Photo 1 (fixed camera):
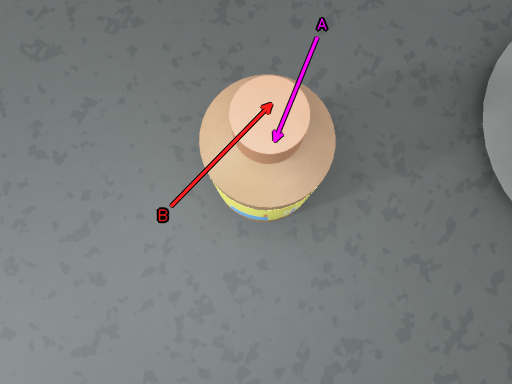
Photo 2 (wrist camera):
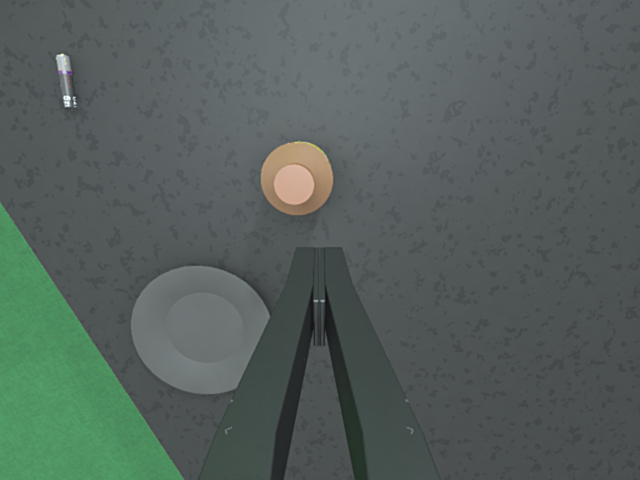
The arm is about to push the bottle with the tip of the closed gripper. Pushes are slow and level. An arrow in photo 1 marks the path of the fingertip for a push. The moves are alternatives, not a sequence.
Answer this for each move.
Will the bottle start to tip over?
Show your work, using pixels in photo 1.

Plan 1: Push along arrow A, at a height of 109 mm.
Center of mass: (265, 156)
Path: (316, 37) to (275, 140)
The push is 109 mm up, and the edge of the base is 29 mm past the center of mass.
Tipping takes table friction over about 0.3, and most tables have more.
Answer: Yes.

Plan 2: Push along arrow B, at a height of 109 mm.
Center of mass: (265, 156)
Path: (171, 205) to (270, 104)
The push is 109 mm up, and the edge of the base is 29 mm past the center of mass.
Tipping takes table friction over about 0.3, and most tables have more.
Answer: Yes.
